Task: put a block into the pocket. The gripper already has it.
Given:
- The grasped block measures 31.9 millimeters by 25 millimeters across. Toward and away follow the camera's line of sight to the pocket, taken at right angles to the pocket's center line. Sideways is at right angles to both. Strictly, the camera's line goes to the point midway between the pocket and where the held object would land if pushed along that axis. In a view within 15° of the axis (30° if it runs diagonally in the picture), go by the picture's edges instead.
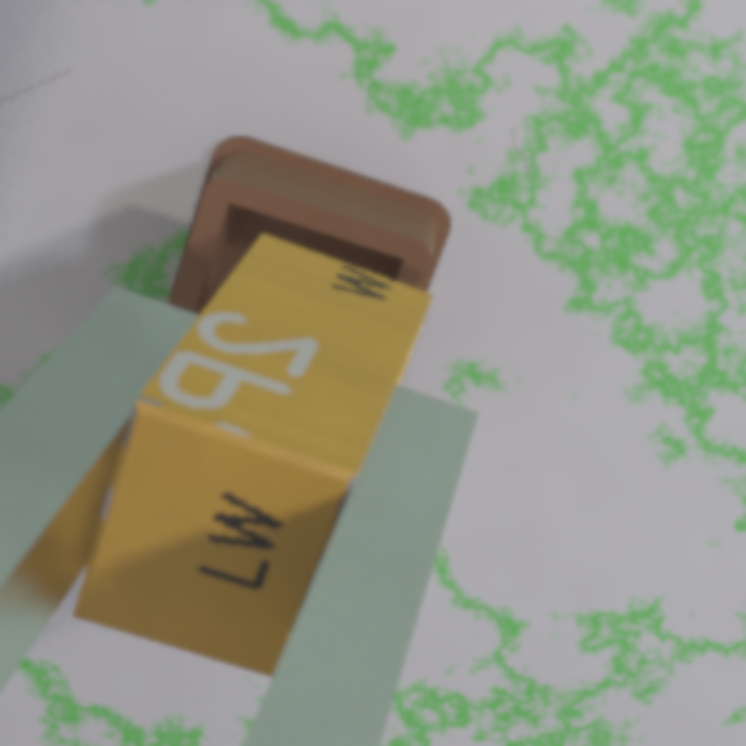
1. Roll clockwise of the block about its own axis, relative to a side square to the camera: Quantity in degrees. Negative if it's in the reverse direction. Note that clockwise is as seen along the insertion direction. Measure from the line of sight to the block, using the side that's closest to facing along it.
-8

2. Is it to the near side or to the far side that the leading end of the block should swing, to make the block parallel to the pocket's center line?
Far side

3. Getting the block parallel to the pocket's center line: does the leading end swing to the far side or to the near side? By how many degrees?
Far side, 3 degrees

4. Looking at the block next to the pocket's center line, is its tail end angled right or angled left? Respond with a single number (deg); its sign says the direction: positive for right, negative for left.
-5

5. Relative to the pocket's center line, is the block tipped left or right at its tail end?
Left

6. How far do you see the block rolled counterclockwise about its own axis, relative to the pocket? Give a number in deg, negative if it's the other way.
0

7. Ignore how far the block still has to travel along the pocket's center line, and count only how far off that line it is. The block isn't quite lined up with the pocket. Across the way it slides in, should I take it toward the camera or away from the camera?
away

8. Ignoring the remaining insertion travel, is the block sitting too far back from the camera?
No.
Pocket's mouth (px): [286, 325]
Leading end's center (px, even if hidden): [318, 352]
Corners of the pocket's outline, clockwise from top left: [228, 202], [404, 259], [339, 438], [170, 390]
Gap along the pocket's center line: 9.7 mm
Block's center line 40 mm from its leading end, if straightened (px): [260, 513]
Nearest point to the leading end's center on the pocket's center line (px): [273, 355]
